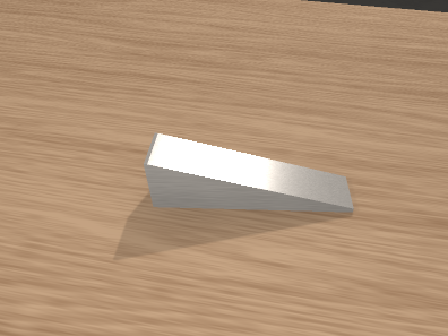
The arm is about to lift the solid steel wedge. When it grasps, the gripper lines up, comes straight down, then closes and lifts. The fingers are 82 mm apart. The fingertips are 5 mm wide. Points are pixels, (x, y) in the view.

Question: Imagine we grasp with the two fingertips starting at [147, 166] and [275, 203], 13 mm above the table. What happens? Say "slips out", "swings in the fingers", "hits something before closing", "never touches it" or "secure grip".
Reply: slips out
